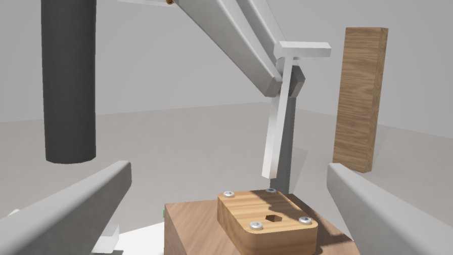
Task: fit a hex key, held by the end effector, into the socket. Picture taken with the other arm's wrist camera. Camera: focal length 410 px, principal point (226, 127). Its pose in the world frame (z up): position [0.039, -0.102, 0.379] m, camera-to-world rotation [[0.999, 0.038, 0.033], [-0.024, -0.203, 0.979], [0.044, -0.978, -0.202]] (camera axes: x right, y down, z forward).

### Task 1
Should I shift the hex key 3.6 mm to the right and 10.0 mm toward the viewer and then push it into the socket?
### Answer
No. Swing the hex key's upper end 4° to the left and 8° away from the viewer, pivoting on its tip. Turn it 6° clockwise, as seen from its upper end. Then make that move, and push it straight in.
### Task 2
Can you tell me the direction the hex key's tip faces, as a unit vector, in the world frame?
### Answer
[-0.04, 0.15, -0.99]
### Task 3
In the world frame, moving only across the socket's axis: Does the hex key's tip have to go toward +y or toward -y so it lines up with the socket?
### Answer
-y
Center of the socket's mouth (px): (273, 218)
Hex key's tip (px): (268, 175)
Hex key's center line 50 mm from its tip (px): (283, 70)
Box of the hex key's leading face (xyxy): [262, 172, 275, 179]
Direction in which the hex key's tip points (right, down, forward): [-0.09, 0.94, 0.34]
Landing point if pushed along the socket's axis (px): (266, 208)
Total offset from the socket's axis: 10.6 mm
